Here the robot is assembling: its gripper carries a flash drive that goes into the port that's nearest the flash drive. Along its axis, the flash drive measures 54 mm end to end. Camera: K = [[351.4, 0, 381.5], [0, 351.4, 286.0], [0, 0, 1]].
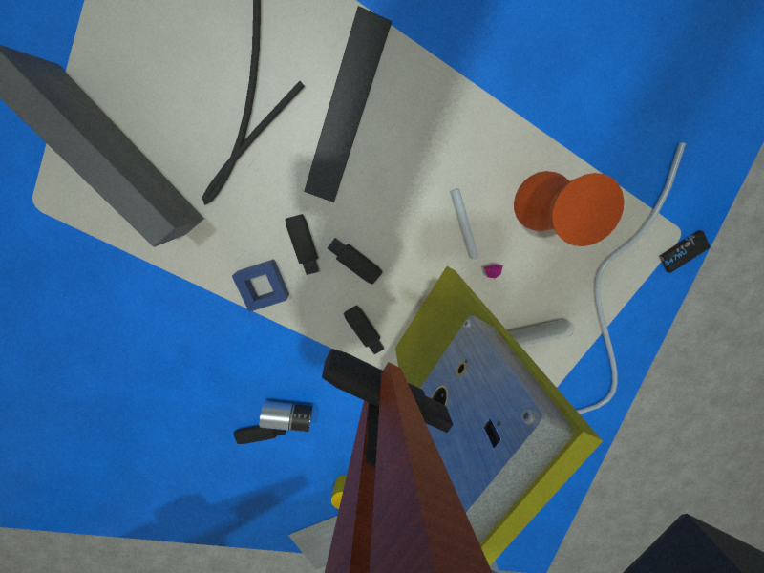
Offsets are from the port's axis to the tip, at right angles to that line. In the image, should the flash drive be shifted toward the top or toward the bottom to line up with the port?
Toward the top
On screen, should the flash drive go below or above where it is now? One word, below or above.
above
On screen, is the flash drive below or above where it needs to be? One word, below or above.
below
